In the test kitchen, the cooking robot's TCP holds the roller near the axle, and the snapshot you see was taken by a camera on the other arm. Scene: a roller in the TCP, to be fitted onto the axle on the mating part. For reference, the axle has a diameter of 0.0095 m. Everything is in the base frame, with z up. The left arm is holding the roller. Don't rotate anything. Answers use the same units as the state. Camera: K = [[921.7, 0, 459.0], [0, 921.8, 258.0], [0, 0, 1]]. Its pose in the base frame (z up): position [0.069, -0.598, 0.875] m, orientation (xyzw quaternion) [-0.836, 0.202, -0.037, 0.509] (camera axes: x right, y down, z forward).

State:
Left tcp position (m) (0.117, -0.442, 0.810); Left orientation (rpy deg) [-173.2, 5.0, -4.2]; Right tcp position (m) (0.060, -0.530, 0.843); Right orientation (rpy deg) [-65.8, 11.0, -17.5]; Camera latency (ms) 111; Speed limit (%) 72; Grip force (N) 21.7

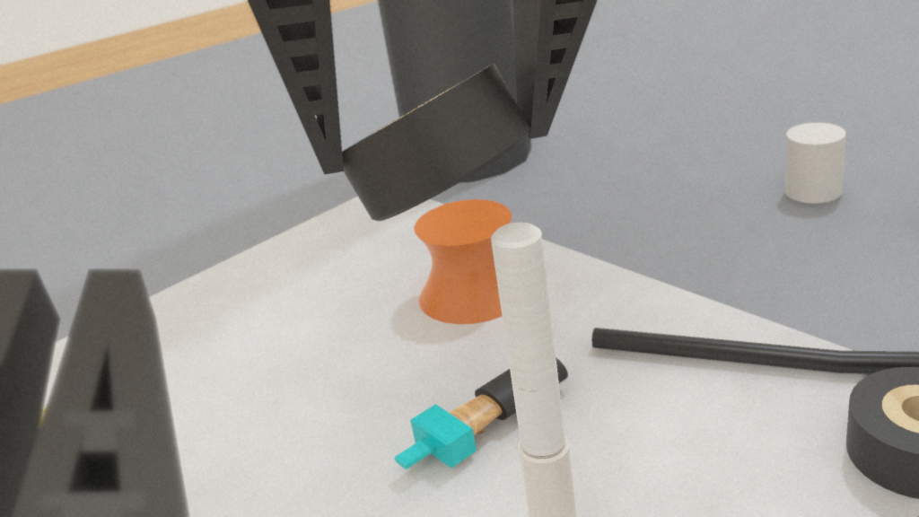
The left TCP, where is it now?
(0.117, -0.442, 0.810)

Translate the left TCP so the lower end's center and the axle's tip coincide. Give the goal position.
(0.124, -0.453, 0.801)

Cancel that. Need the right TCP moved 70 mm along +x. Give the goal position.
(0.130, -0.530, 0.843)
